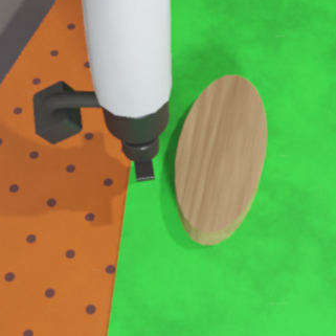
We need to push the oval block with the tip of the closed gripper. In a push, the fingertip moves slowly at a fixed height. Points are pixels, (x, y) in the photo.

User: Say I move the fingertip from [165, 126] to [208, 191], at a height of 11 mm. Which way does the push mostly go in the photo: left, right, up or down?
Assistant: down

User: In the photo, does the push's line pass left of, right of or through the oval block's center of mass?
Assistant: Left of it

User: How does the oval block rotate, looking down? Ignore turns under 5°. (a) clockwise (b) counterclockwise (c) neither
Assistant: b
